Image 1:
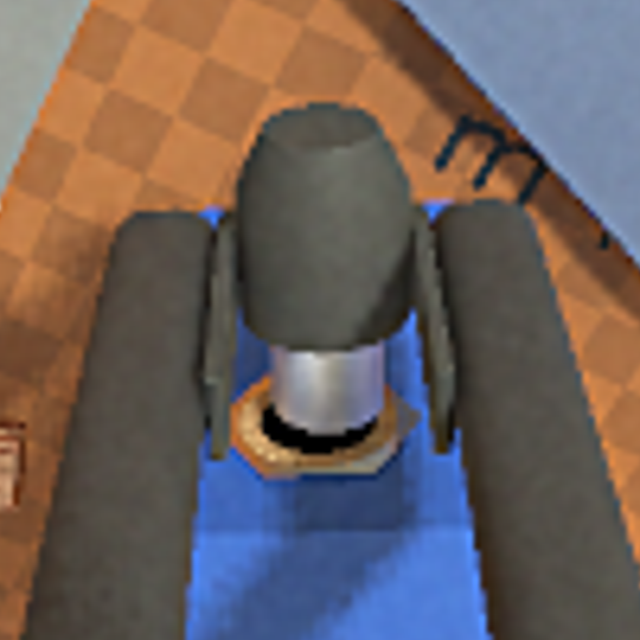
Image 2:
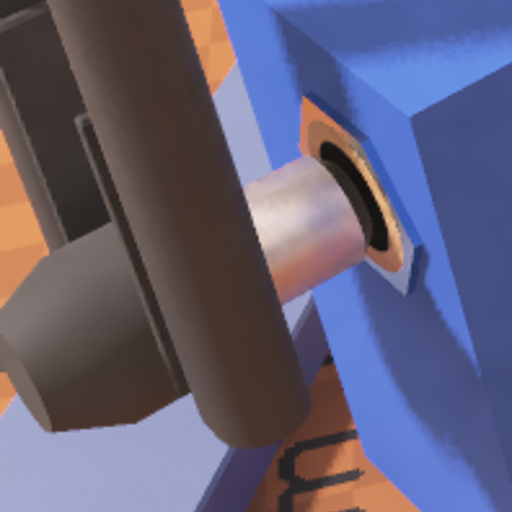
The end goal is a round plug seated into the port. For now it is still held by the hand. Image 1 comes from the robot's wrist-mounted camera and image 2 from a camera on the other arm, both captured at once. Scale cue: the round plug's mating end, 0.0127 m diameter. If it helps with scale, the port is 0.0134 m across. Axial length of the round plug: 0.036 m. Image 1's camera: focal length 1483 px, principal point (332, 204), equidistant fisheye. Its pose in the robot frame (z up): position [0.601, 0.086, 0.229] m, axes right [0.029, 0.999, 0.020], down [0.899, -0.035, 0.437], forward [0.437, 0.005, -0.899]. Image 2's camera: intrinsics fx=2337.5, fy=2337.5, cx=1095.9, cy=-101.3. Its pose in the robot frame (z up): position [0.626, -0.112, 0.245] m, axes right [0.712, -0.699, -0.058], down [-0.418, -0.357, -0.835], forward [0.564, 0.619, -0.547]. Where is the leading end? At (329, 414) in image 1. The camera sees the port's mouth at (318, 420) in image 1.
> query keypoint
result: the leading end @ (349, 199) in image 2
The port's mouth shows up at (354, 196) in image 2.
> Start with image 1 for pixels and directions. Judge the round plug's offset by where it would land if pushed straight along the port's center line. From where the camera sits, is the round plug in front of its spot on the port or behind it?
behind
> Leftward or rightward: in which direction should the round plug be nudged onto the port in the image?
Leftward
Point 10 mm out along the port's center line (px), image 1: (315, 345)
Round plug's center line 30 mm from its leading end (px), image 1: (321, 176)
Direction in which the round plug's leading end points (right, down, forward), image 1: [0.03, 0.90, 0.44]
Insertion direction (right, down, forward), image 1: [0.03, 0.90, 0.44]
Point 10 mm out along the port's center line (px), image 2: (267, 244)
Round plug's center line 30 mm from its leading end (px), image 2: (76, 347)
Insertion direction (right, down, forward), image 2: [0.71, -0.42, 0.56]
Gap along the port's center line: 0 mm
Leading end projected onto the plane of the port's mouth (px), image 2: (350, 198)
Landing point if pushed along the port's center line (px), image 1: (329, 415)
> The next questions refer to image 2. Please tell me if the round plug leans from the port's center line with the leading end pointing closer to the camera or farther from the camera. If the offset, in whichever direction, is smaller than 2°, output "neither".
neither
